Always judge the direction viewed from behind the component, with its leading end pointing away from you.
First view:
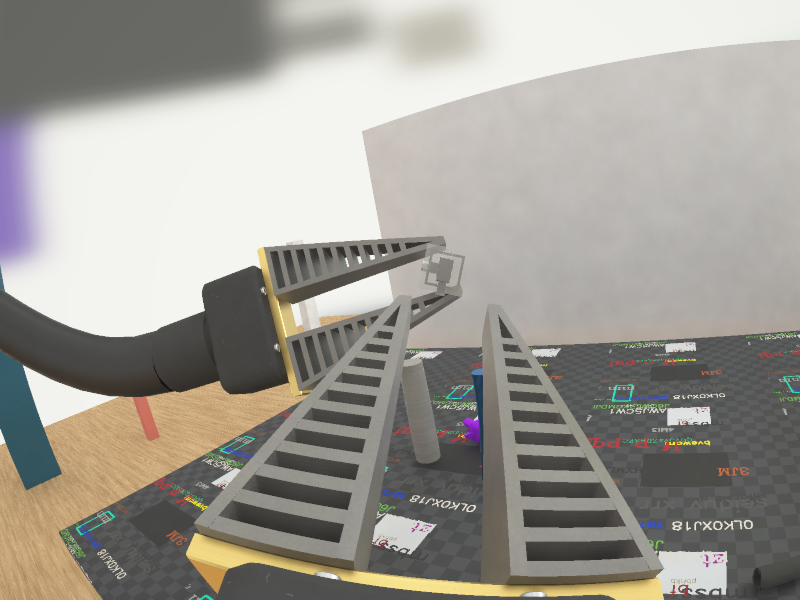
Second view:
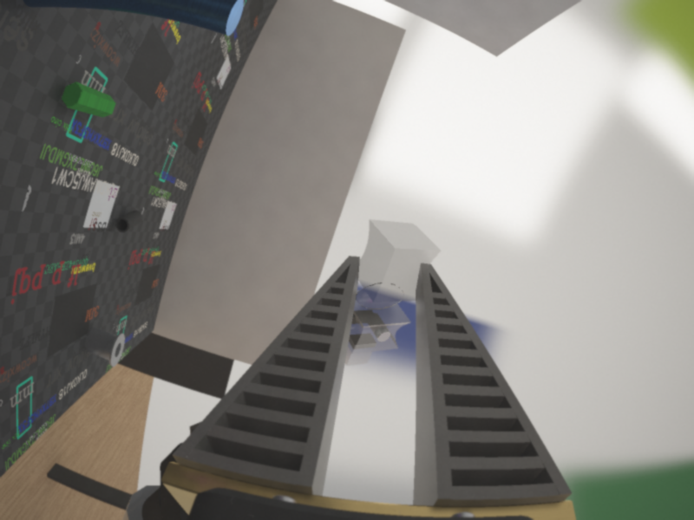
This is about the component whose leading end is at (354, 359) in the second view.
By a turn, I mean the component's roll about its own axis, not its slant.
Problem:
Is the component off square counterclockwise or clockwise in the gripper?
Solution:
Counterclockwise

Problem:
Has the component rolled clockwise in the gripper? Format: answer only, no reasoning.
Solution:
No
